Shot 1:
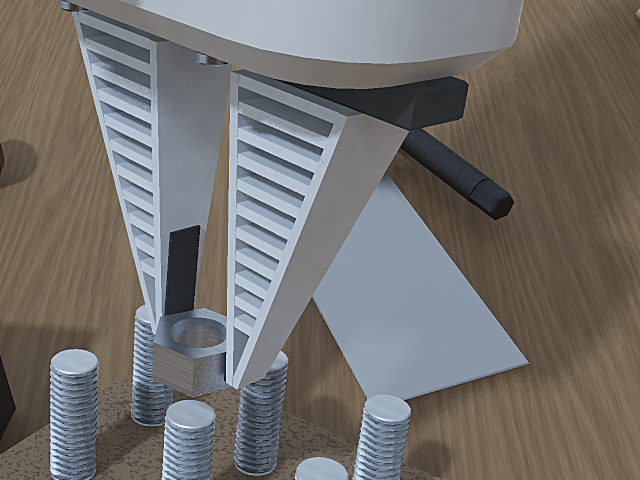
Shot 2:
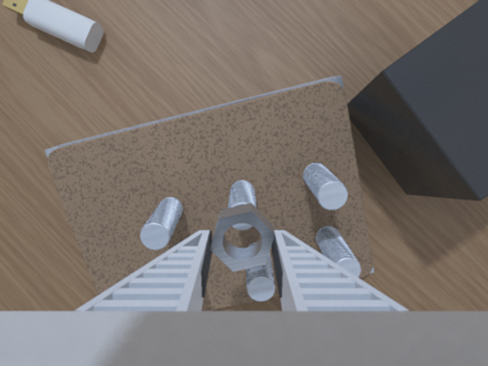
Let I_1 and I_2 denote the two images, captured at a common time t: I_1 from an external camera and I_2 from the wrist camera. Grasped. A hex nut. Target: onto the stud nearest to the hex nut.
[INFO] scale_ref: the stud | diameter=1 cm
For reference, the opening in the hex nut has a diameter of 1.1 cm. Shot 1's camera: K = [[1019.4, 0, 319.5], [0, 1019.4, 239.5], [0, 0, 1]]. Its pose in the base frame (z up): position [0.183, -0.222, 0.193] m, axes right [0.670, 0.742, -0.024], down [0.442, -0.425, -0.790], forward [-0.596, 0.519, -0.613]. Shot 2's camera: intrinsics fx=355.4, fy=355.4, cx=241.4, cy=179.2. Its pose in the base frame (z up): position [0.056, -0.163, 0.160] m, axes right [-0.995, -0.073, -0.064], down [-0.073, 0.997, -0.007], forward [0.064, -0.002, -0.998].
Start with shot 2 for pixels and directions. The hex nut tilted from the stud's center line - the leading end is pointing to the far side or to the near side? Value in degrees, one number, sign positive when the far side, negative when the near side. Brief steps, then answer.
Leading end at (242, 230)
10 mm back along its center line: (242, 244)
If it were straight, that would be at (242, 245)
The difference has a component of 1.2 px to the near side
At about 3.39 px/mm, that's 1.2 / 3.39 = 0.4 mm
Its back end leans asin(0.4 / 10) = 2° that way, so its leading end points to the far side
Answer: 2

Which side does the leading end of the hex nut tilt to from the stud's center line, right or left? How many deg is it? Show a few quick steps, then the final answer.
Leading end at (242, 230)
10 mm back along its center line: (242, 244)
If it were straight, that would be at (242, 245)
The difference has a component of 0.1 px left
At about 3.68 px/mm, that's 0.1 / 3.68 = 0.0 mm
Its back end leans asin(0.0 / 10) = 0° that way
Answer: 0°

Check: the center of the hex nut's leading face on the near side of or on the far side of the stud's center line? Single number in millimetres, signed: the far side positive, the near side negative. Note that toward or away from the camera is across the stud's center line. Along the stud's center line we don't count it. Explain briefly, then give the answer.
Shot 2: leading end at (242, 230), stud at (242, 216)
Shot 1: leading end at (197, 370), stud at (190, 412)
Let g be the gap along the axis, d the offset away from shot 2's camera, and s the offset to the right in shot 2
s ≈ 0.0 mm
In shot 2 it looks 4.2 mm out along the axis: 0.35 g + 0.94 d = 4.2
In shot 1 it looks 8.1 mm out along the axis: 0.82 g + 0.38 d + 0.42 s = 8.1
Solving: g = 9.4 mm, d = 1.0 mm
Answer: 1.0
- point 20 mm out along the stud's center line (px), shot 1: (197, 323)
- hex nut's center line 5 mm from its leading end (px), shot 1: (198, 348)
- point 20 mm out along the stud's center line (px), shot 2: (242, 243)
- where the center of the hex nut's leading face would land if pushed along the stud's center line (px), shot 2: (242, 219)
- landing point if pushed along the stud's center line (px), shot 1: (194, 411)
